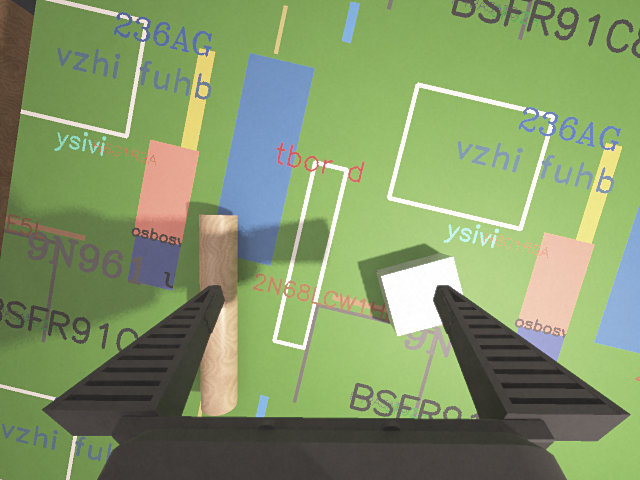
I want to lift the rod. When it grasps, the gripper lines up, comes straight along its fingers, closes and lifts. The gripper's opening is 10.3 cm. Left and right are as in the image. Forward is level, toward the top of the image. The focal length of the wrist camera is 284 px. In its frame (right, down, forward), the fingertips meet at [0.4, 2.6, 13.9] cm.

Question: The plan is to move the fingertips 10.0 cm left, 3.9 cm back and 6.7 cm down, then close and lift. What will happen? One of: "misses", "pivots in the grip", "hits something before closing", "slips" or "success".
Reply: success

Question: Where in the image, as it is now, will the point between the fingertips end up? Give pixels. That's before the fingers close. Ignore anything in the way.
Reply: [192, 319]

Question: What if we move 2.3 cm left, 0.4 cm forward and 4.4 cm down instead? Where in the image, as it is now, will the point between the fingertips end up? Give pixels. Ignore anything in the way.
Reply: [291, 267]

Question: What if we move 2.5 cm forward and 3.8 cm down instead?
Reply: [327, 236]

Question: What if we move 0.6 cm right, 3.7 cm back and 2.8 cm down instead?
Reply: [336, 342]

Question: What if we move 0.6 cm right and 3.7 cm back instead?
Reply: [338, 365]
